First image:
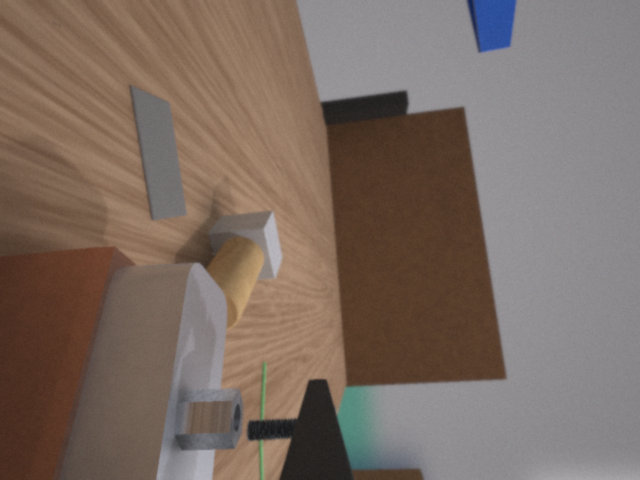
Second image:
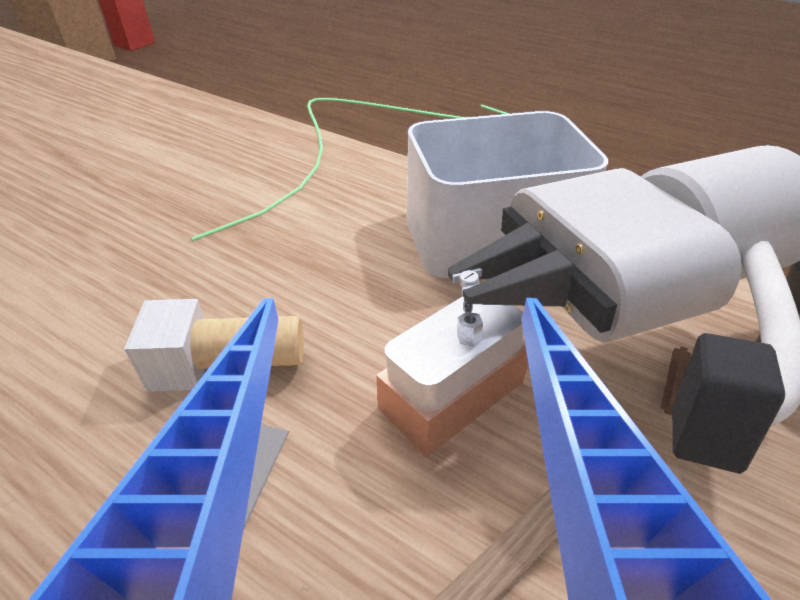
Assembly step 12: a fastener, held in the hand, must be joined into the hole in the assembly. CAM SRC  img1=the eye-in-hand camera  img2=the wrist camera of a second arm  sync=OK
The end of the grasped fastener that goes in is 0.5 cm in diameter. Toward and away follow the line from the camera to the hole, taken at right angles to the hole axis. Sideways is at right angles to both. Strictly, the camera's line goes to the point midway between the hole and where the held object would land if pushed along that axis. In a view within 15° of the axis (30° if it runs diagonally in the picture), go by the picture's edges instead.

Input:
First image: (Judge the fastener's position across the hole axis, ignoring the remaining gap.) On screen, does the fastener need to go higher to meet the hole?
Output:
Yes

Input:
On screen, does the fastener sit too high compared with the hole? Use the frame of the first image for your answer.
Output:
No

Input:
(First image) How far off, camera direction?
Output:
4.3 mm too far from the camera.

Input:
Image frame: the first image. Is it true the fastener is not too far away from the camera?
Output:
No

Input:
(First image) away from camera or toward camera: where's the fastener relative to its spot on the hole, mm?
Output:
away from camera, 4.3 mm
